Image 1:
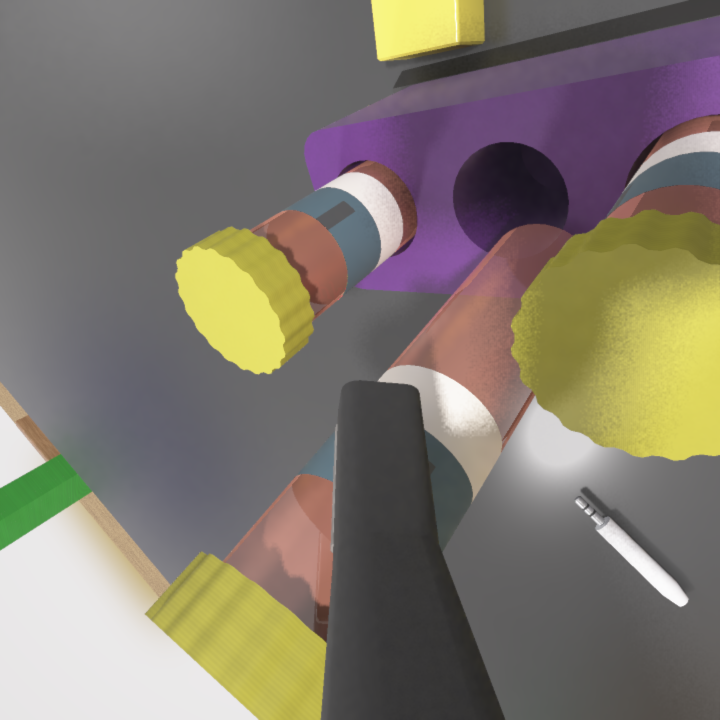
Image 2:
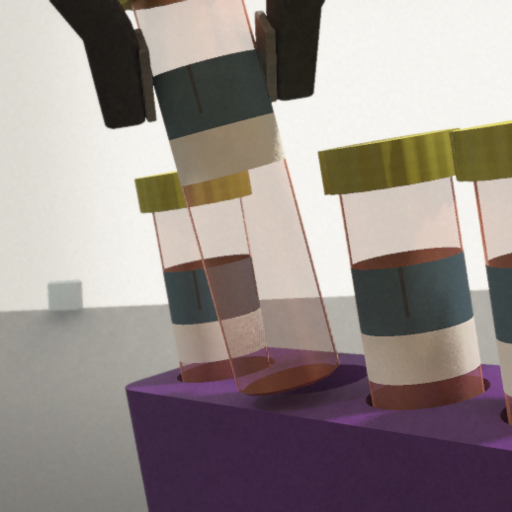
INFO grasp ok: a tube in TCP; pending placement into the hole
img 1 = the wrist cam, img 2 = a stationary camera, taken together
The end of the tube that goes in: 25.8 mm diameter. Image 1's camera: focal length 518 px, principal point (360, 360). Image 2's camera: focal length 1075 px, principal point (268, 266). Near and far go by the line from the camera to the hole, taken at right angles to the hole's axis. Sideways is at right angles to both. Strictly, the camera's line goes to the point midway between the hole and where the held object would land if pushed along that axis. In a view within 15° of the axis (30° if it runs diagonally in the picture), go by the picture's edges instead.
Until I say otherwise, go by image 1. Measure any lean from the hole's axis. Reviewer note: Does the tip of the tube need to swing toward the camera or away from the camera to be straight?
The tip needs to swing 5° away from the camera.
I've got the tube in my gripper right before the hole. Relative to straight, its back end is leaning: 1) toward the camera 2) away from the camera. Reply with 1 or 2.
2
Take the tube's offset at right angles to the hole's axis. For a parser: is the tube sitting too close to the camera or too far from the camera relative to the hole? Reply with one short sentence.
It is too far from the camera.
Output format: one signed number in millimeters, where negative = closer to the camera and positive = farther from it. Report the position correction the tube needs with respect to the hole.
-5
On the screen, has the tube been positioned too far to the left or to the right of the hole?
It has been positioned too far to the right.
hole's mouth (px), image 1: (507, 203)
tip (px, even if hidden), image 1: (543, 271)
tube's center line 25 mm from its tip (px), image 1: (499, 332)
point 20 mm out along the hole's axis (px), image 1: (471, 238)
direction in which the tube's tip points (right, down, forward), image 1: [0.57, -0.62, 0.54]
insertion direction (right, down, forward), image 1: [0.56, -0.56, 0.61]
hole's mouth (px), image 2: (315, 379)
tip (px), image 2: (289, 379)
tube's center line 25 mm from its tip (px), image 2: (263, 281)
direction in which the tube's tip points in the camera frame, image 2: [0.26, 0.96, 0.13]
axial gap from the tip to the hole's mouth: 5 mm
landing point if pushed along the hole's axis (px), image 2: (292, 398)
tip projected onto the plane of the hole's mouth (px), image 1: (550, 262)
